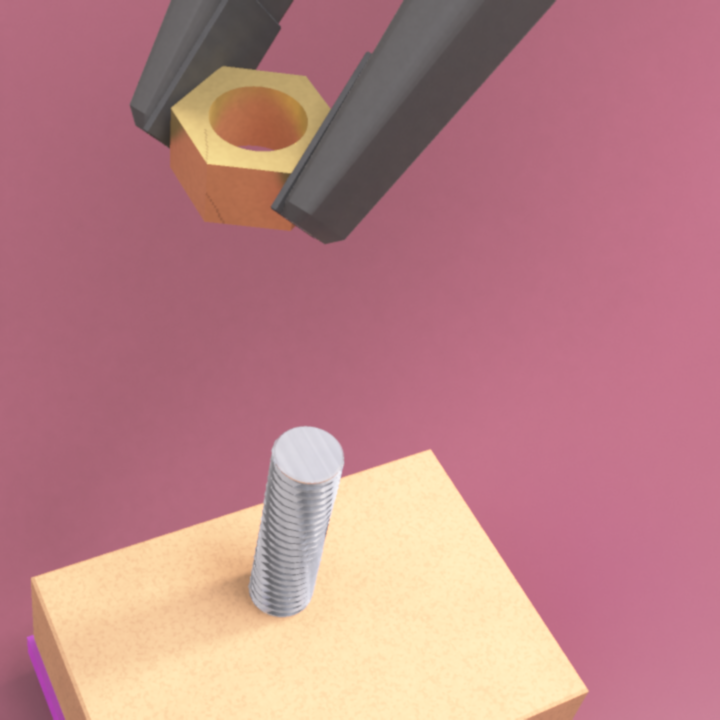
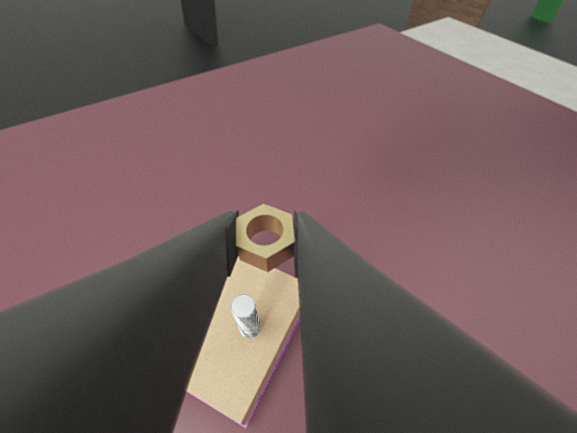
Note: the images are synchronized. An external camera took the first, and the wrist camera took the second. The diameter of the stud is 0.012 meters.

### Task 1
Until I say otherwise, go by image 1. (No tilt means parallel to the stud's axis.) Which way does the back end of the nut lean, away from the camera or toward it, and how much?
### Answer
Toward the camera, 3 degrees.

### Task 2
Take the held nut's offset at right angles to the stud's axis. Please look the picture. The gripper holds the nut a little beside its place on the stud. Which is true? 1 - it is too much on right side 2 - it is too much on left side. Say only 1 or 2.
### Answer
2

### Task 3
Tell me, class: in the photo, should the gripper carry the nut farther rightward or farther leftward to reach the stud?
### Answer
It should carry it farther rightward.

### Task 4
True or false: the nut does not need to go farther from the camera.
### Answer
True

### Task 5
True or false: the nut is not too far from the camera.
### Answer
False

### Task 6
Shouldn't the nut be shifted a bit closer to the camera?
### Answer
Yes
